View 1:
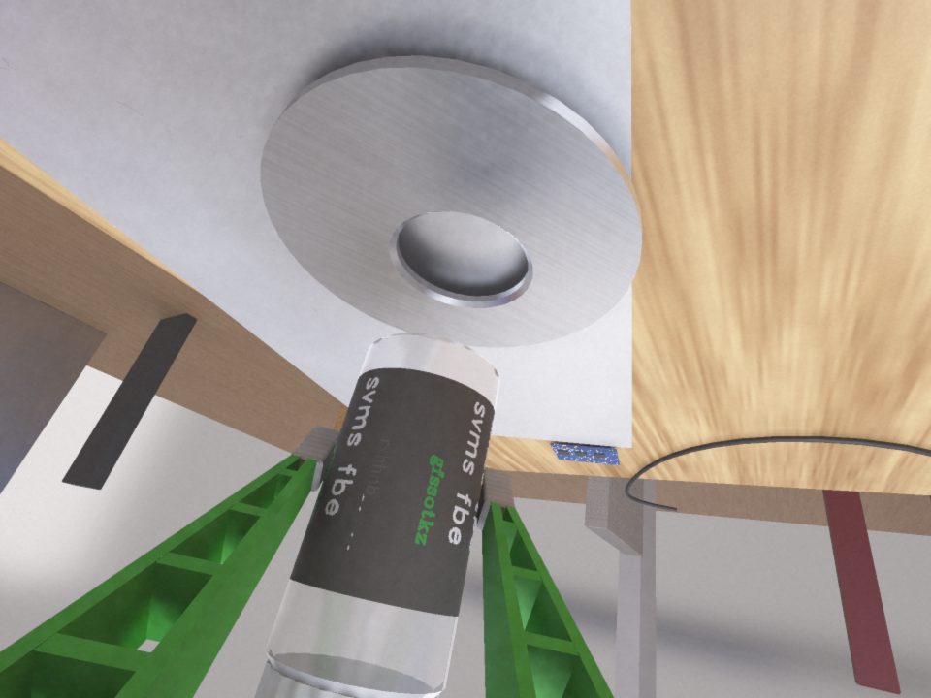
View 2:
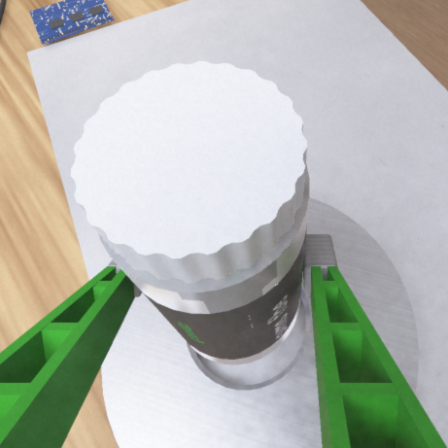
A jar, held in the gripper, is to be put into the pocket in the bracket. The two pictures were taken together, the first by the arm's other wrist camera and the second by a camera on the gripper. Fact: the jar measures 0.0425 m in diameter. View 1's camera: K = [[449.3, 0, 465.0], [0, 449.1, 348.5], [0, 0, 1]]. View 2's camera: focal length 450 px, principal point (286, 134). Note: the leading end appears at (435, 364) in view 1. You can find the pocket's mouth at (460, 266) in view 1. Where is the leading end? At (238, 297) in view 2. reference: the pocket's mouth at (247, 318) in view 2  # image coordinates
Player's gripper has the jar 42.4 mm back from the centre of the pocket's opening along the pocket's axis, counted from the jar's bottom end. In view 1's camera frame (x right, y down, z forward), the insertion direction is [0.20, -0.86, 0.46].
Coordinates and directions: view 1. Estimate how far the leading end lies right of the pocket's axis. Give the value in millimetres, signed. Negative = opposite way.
0.1

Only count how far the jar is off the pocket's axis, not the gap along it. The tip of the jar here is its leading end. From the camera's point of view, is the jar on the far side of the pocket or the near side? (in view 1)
The near side

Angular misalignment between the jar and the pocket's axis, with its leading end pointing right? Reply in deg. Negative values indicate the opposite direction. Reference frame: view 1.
0

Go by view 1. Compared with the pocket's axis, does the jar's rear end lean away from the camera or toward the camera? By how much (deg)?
0 degrees
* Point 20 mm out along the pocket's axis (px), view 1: (448, 311)
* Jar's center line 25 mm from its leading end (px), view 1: (415, 440)
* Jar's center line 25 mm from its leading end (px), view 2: (231, 273)
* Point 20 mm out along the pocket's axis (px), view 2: (244, 306)
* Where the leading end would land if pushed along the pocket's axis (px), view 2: (247, 325)
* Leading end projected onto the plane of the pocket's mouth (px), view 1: (461, 261)
